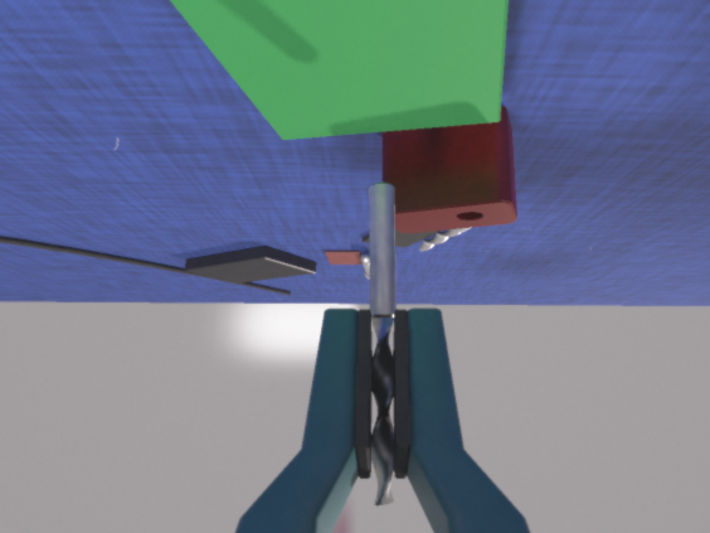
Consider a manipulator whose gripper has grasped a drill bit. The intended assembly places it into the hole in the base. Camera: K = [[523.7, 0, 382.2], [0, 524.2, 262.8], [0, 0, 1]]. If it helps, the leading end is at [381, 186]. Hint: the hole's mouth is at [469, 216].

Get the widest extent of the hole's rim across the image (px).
26 px
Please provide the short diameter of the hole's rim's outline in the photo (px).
8 px
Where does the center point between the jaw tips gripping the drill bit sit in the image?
[382, 333]
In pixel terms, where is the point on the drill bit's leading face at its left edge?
[371, 186]
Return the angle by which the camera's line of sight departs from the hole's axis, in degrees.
72°
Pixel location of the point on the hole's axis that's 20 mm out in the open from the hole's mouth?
[472, 290]
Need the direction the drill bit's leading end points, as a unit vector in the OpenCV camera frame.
[-0.01, -0.98, 0.22]
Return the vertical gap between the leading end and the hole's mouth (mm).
1.2 mm
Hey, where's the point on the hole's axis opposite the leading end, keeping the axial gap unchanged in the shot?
[469, 220]
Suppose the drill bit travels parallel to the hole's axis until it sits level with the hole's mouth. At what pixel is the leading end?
[381, 181]
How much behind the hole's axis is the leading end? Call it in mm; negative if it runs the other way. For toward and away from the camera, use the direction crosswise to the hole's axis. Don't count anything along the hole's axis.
-26.7
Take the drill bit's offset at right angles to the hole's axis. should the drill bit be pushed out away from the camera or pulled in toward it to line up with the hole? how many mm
pushed out away from the camera, 26.7 mm
